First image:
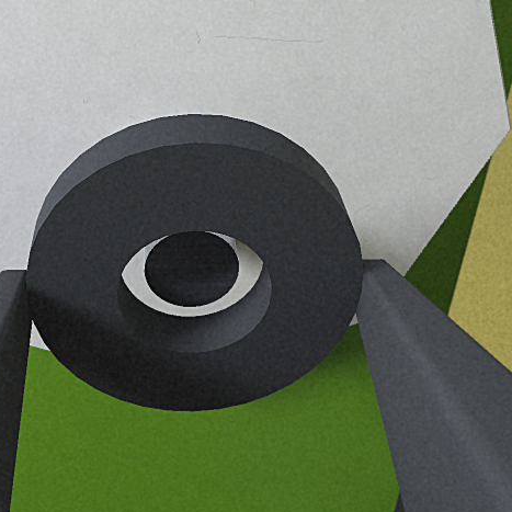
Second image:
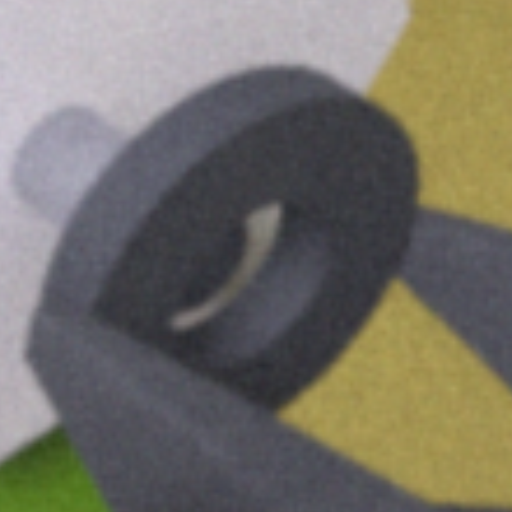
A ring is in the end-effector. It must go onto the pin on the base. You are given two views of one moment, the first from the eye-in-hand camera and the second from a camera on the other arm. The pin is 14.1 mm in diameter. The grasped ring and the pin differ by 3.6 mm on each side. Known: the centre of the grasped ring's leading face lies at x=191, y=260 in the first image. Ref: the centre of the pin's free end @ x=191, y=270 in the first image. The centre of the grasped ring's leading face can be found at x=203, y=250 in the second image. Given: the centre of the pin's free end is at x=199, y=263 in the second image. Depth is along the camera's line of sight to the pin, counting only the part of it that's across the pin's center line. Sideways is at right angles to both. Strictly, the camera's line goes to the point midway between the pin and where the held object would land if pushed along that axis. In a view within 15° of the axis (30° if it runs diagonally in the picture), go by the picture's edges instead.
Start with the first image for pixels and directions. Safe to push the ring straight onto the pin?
Yes. It's lined up and straight, so slide it straight on.
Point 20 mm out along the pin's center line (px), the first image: x=199, y=362
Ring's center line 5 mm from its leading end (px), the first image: x=193, y=281
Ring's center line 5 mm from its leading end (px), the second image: x=233, y=272
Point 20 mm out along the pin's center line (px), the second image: x=322, y=356
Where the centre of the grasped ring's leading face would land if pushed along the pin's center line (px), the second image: x=202, y=249
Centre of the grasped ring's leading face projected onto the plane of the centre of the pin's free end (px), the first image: x=191, y=260
